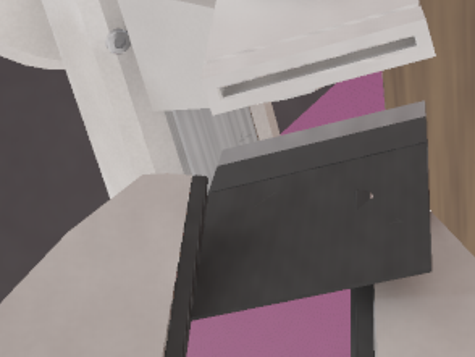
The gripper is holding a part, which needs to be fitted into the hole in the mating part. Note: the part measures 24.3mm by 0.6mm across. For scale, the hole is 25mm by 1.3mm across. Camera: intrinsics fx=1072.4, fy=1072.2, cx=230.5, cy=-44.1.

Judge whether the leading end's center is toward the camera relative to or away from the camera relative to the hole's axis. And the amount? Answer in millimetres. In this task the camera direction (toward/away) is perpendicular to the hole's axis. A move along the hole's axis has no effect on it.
3 mm away

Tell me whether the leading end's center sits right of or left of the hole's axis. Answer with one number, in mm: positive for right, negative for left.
0

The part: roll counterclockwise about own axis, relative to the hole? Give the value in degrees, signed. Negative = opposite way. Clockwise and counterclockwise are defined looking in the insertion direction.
1.8

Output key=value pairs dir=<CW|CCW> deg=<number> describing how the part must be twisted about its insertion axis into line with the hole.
dir=CW deg=1.8

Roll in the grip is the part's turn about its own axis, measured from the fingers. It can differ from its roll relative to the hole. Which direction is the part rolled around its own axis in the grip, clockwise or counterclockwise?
counterclockwise

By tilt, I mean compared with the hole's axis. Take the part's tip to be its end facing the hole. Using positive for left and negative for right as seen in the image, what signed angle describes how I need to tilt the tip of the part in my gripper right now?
6.3°

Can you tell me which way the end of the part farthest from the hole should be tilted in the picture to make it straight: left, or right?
Right
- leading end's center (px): [322, 128]
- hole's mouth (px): [317, 68]
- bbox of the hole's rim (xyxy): [219, 36, 417, 98]
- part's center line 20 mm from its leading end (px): [306, 220]
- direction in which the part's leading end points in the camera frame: [0.16, -0.30, 0.94]
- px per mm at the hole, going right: 8.1
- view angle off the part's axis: 26.8°
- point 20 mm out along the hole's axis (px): [322, 138]
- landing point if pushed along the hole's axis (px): [319, 91]
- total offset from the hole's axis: 3 mm
